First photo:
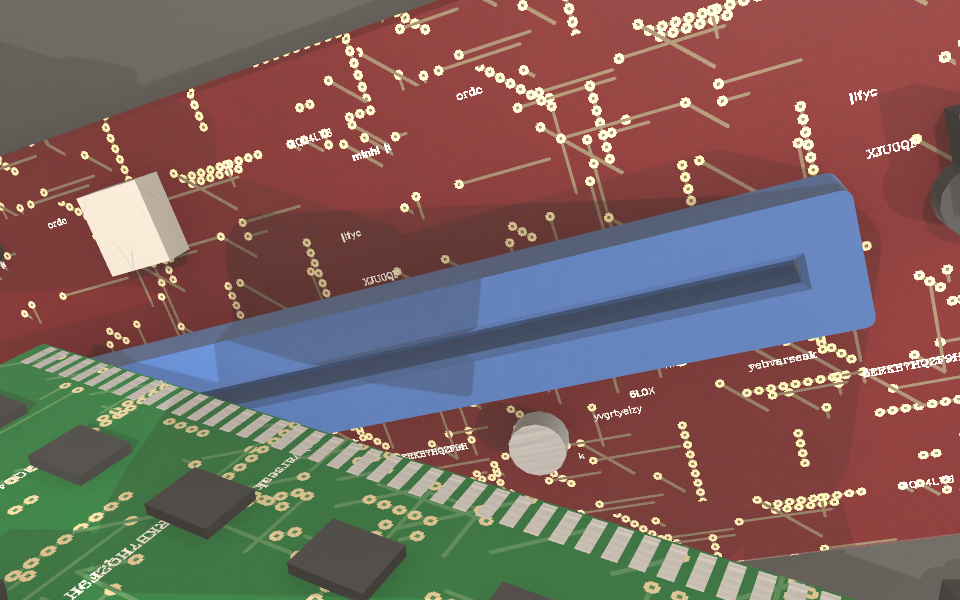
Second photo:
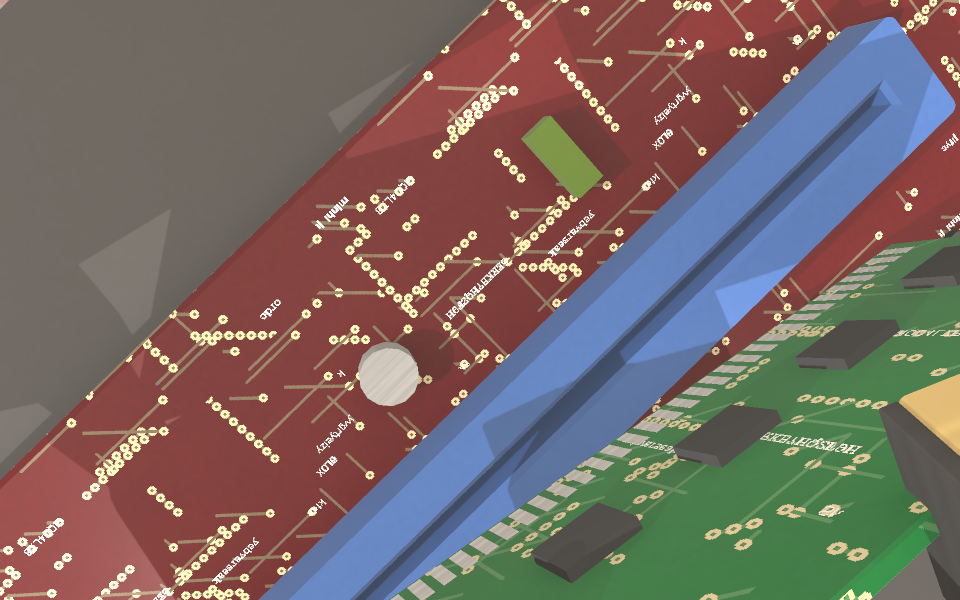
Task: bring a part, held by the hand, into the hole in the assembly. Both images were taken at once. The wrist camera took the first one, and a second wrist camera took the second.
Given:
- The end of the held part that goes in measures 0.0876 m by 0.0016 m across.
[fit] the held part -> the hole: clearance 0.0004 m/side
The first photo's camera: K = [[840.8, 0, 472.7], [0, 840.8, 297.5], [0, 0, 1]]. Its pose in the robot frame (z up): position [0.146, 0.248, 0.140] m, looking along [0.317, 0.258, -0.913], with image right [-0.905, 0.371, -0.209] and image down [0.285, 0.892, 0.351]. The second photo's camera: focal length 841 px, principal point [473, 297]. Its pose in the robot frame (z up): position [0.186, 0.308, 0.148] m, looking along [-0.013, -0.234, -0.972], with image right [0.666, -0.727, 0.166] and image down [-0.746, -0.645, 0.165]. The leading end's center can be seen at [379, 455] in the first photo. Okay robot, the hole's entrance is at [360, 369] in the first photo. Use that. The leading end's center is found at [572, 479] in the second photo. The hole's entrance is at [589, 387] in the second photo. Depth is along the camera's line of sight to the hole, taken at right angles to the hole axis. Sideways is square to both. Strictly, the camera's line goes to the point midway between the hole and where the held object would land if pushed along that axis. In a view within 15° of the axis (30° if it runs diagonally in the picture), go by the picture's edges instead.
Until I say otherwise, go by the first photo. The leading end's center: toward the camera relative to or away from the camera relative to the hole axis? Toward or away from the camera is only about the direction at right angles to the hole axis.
toward
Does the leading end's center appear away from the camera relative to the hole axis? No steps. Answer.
no
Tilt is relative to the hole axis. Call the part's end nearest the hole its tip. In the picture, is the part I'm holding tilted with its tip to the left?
No
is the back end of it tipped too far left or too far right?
left
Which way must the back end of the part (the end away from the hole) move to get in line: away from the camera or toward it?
Toward it
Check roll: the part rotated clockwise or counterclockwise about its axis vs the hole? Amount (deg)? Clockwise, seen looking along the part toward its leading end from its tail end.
18° clockwise
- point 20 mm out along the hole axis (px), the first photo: [280, 472]
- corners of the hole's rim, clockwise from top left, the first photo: [38, 430], [780, 264], [786, 288], [47, 447]
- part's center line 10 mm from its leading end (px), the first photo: [303, 525]
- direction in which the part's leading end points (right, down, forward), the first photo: [0.48, -0.39, 0.79]
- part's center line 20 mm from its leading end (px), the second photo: [725, 528]
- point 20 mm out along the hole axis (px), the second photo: [662, 453]
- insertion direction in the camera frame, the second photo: [-0.17, -0.17, 0.97]
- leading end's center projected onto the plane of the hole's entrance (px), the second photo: [529, 421]
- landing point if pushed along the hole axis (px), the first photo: [427, 373]
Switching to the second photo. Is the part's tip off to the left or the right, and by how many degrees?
The left, 13°
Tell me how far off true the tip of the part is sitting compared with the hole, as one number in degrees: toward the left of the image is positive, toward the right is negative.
13°
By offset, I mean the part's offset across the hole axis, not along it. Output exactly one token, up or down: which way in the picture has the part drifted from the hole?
down
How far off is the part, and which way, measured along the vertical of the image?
3.4 mm toward the bottom
